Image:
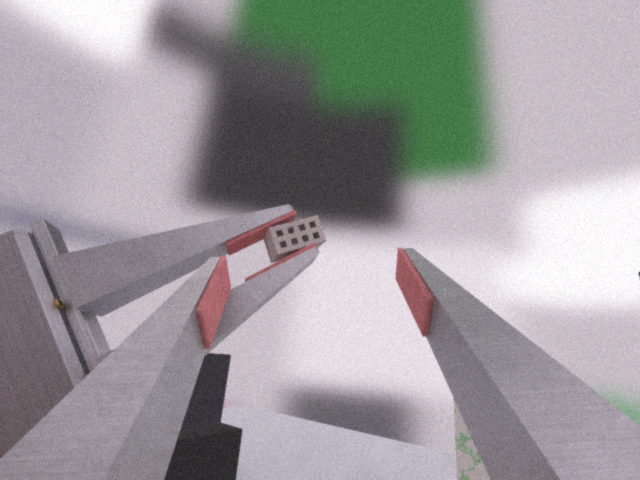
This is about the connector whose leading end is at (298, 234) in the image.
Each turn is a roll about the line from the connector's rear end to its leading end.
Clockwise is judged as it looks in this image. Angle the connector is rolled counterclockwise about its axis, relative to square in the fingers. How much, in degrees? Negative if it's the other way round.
-11
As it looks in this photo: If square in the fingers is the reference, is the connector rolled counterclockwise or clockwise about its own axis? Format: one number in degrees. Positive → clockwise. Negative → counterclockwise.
11
